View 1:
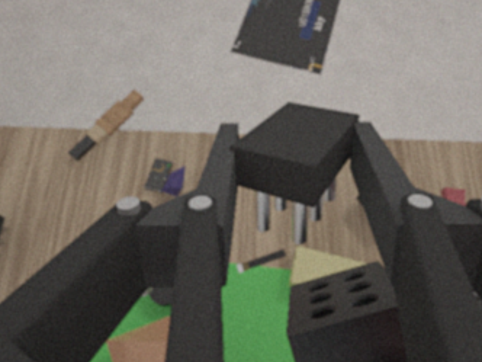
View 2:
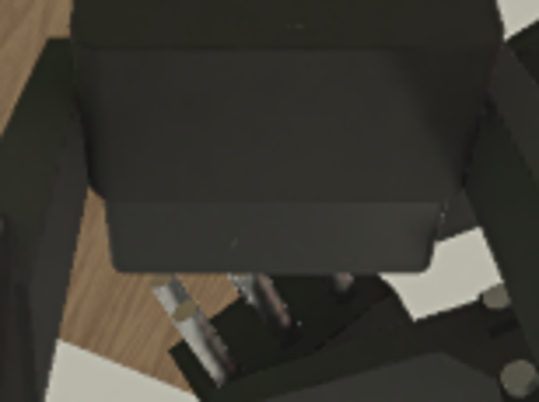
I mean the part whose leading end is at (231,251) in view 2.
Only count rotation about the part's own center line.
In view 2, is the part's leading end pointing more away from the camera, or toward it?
Toward
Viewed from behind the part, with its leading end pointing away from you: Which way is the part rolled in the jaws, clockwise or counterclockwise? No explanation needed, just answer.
Clockwise
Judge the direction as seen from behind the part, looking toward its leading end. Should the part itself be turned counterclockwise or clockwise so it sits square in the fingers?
Counterclockwise
